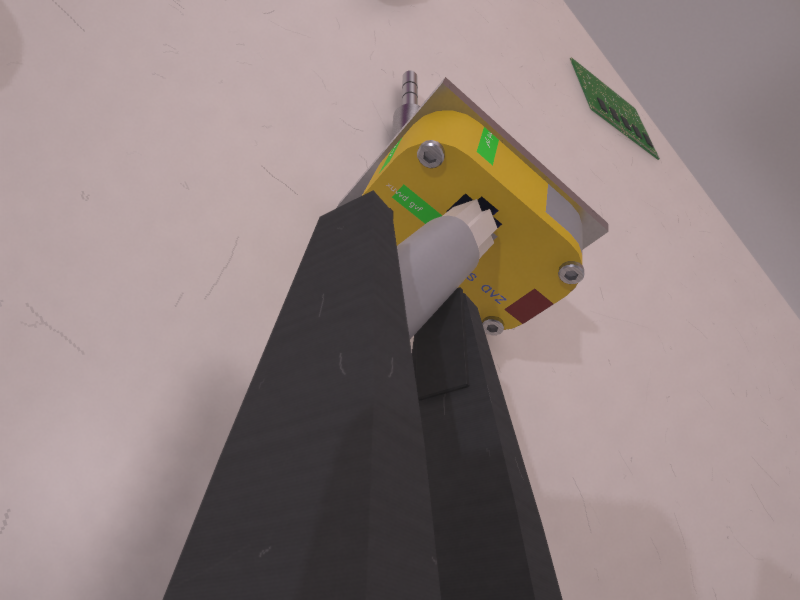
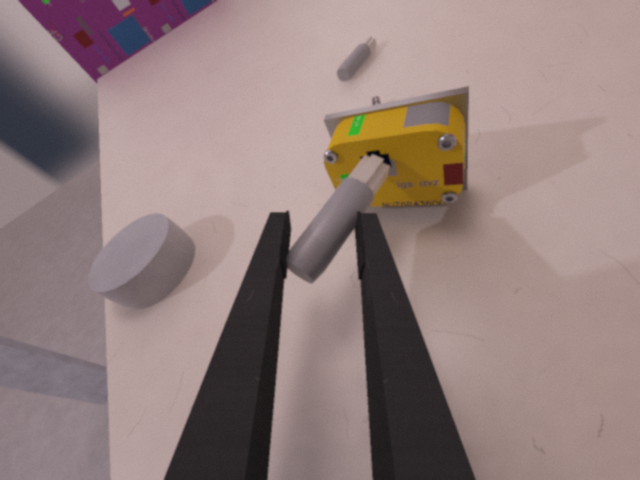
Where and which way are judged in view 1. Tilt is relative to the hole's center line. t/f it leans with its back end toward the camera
true
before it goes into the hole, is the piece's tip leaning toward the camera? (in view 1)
no
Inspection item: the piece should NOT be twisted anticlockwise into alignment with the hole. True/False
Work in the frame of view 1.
False
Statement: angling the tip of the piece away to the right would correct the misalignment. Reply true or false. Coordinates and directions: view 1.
false
